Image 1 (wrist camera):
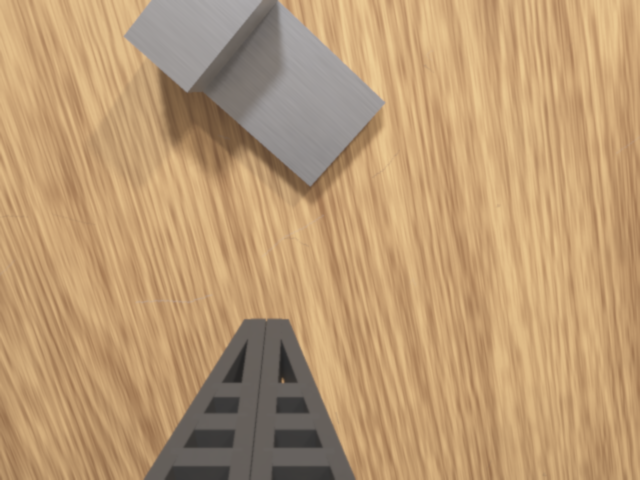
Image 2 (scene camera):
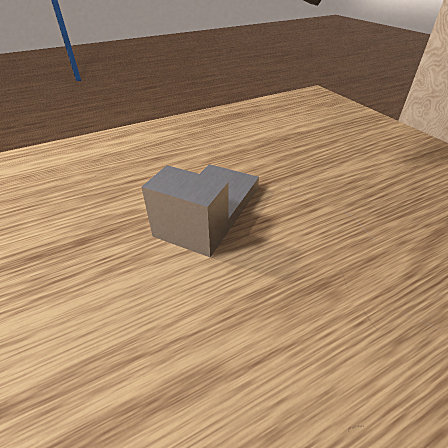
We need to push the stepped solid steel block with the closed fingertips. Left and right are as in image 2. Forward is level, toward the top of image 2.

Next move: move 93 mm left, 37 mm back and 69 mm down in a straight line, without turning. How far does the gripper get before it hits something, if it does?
All the way
